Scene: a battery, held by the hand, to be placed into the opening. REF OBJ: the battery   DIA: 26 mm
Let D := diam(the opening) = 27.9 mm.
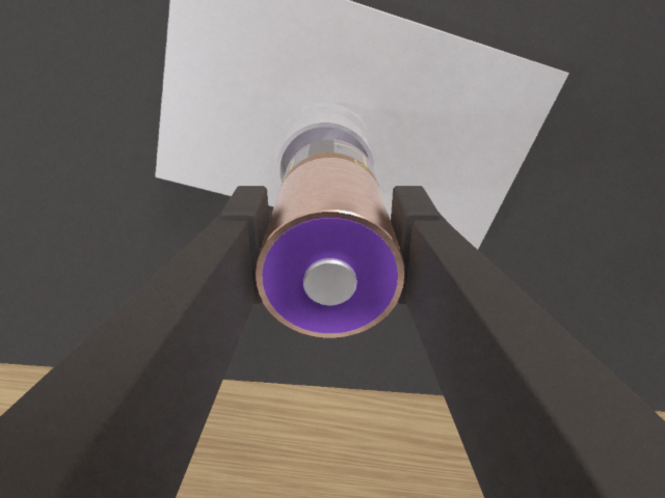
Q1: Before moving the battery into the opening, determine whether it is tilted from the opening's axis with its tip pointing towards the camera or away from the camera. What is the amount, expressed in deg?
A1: Away, 1°
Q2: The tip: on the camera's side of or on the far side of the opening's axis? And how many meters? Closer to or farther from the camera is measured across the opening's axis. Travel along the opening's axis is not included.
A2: Camera's side, 0.0001 m
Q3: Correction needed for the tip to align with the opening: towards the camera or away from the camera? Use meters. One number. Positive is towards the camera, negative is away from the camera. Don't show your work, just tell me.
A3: -0.0001
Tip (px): [330, 185]
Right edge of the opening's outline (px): [370, 171]
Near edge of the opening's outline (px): [324, 126]
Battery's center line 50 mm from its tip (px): [330, 280]
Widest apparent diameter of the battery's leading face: 92 px
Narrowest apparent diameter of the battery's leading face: 87 px
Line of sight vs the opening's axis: 18°
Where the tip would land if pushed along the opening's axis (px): [329, 172]
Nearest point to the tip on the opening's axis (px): [325, 185]
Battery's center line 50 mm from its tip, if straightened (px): [333, 285]
